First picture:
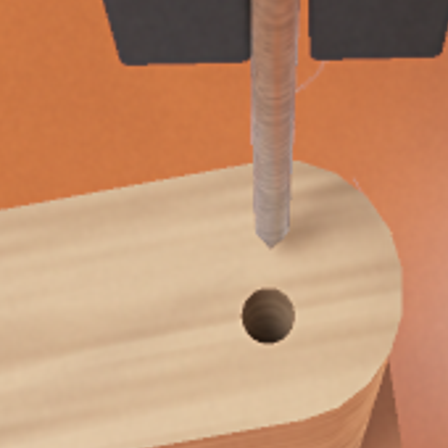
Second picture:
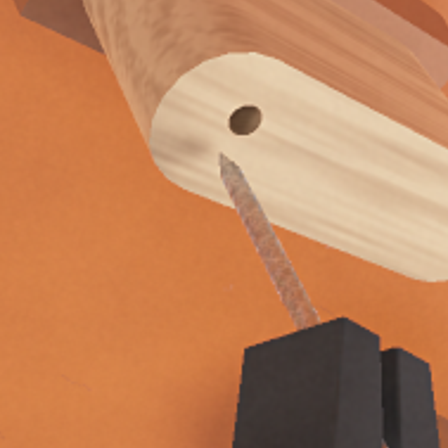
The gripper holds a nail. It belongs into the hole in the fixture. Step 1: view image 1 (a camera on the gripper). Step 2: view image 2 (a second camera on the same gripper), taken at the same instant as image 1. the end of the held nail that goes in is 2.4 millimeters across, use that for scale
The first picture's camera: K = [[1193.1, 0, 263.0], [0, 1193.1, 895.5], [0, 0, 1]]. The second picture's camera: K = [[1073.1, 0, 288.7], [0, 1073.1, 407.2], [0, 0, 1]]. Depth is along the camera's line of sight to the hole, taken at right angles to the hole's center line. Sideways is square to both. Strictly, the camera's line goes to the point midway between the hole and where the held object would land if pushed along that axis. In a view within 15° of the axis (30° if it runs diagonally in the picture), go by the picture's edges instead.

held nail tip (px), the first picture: (271, 246)
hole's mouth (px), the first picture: (268, 316)
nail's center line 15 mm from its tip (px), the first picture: (272, 137)
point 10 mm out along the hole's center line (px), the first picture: (268, 259)
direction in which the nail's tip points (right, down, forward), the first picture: [0.00, -0.13, 0.99]
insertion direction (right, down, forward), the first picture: [0.00, -0.13, 0.99]
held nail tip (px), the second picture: (220, 154)
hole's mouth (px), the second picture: (245, 120)
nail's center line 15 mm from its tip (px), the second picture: (267, 244)
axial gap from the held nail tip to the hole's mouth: 1.2 mm
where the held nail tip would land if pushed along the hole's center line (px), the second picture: (217, 147)
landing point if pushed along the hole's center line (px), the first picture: (271, 253)
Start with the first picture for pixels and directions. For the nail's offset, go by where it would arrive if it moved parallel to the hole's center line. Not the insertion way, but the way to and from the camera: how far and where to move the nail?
4.2 mm closer to the camera
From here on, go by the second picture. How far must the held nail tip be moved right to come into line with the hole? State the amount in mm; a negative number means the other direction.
4.0
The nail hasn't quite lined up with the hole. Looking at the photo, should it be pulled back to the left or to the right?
It should be pulled back to the right.
